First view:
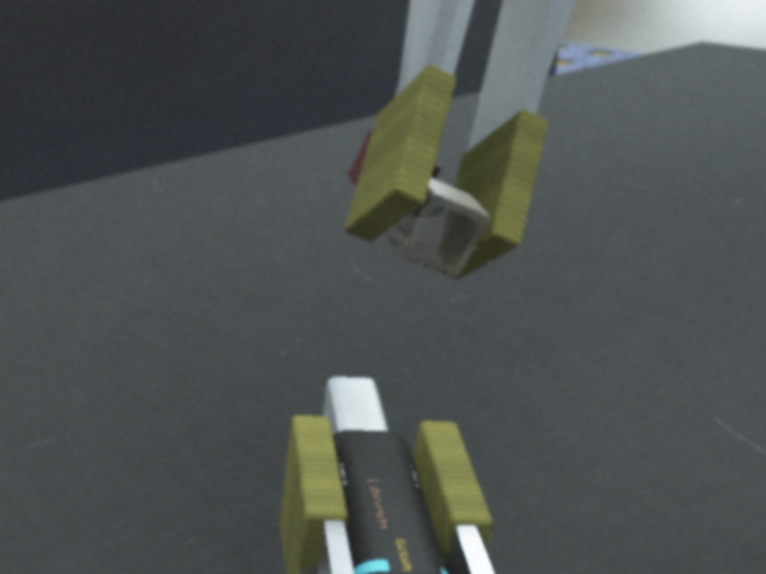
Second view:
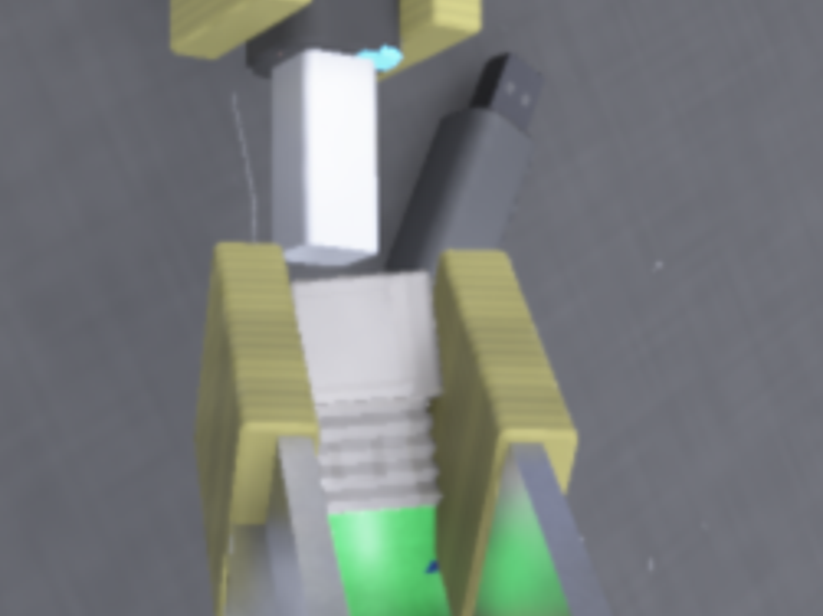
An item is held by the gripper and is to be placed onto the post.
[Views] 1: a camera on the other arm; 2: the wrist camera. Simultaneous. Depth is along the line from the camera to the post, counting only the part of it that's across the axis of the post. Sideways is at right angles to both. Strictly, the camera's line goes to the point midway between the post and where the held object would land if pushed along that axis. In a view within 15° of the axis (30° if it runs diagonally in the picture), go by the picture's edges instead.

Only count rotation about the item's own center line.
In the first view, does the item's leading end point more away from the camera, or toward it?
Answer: toward
